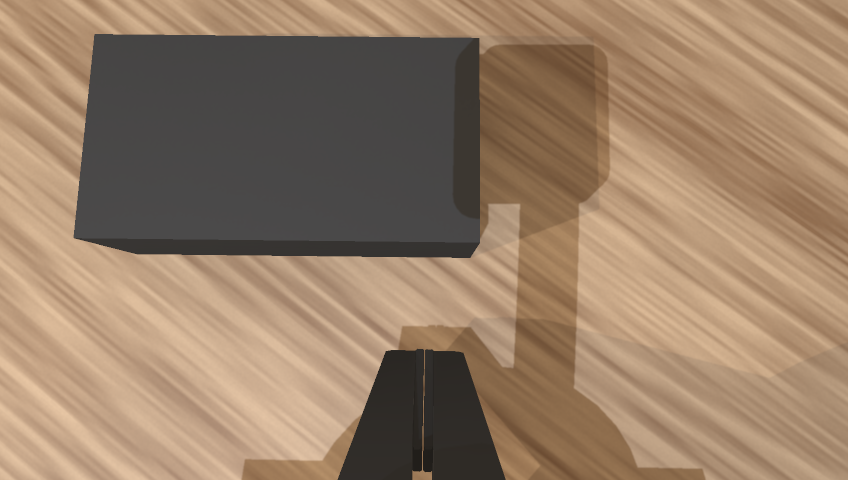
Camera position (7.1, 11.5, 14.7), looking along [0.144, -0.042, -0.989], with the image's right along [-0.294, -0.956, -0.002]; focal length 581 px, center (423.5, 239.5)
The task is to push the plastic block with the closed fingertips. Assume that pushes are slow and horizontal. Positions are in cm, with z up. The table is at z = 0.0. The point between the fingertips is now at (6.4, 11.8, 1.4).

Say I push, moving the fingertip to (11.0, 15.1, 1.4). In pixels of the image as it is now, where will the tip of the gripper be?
(232, 213)

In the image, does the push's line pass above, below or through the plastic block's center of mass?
Below it

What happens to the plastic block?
It slides, and turns clockwise by about 15° (seen from above).
